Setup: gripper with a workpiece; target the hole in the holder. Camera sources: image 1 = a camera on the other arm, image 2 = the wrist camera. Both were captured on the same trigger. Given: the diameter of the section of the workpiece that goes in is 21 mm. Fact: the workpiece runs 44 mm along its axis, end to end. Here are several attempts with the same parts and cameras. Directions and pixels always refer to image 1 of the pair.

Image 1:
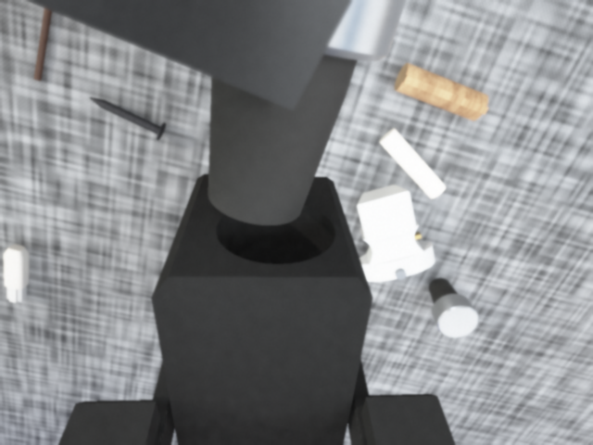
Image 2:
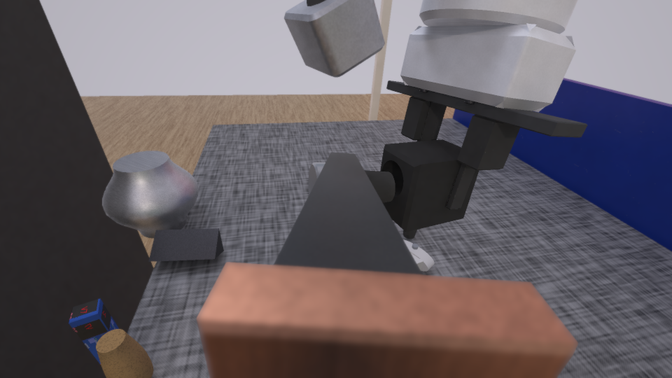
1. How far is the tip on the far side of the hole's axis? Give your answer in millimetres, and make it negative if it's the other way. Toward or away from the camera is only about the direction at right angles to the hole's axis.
2.8
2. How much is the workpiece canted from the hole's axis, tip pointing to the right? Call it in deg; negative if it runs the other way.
-10
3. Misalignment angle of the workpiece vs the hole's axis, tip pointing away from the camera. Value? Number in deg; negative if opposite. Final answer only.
1
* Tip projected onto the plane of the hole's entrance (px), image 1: (255, 220)
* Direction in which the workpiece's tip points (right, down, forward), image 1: [-0.23, 0.84, 0.50]

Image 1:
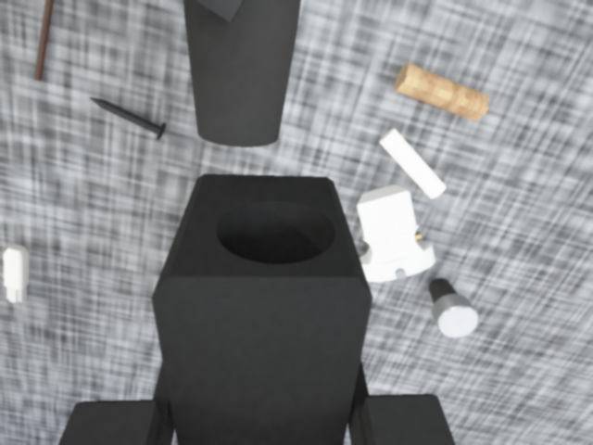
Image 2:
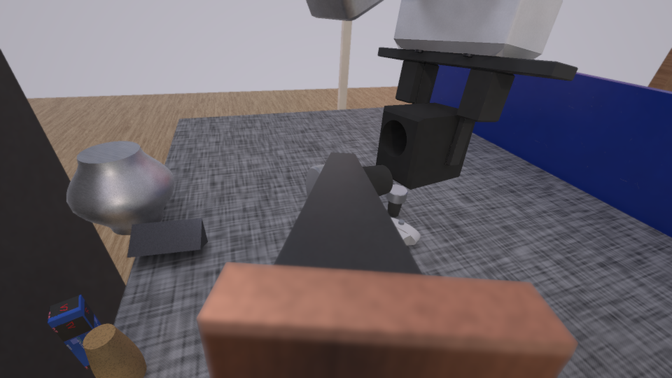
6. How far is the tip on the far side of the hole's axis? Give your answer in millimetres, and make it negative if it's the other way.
21.6
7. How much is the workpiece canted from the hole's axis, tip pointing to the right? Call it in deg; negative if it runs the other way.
-3
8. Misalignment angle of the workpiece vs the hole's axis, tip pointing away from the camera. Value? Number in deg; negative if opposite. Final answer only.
-1
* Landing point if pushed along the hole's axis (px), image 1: (239, 179)
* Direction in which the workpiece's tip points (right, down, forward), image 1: [-0.10, 0.87, 0.48]

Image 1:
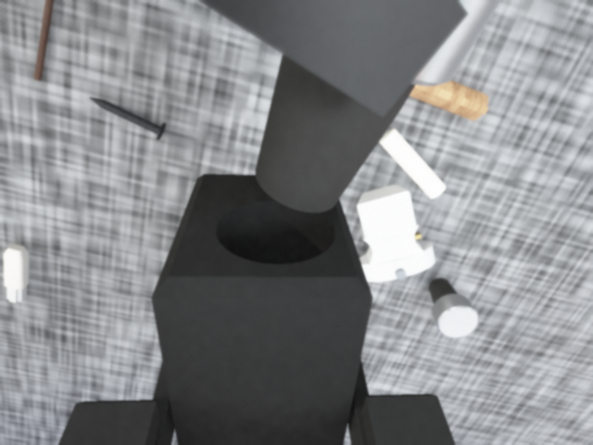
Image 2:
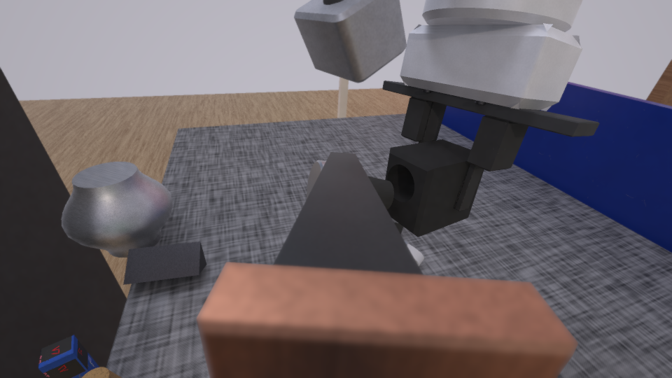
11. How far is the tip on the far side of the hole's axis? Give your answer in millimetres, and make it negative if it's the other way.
8.7
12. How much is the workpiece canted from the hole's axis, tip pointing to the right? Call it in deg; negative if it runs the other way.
-17
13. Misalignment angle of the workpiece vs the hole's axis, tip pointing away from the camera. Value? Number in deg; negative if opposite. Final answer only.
10
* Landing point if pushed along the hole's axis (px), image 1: (295, 206)
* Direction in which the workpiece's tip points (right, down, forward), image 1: [-0.34, 0.71, 0.61]
